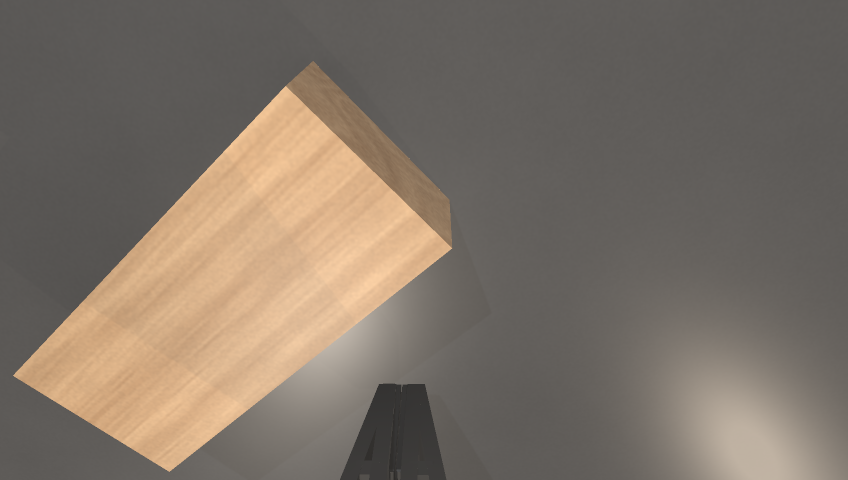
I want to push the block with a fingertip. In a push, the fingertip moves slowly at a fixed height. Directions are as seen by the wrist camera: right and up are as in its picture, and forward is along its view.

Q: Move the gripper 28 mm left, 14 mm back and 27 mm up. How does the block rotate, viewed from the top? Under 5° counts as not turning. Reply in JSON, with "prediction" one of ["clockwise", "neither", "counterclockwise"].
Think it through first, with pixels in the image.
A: The push goes from (403, 410) to (260, 297).
In the image, it goes mostly left.
The center of mass is at (234, 286). Projected to the push's height, it's at (238, 278).
The push's line passes through the center of mass.
Pushing left, through the center of mass, slides it with almost no turn.
Answer: {"prediction": "neither"}

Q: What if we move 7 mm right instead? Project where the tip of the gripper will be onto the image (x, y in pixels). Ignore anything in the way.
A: (435, 410)
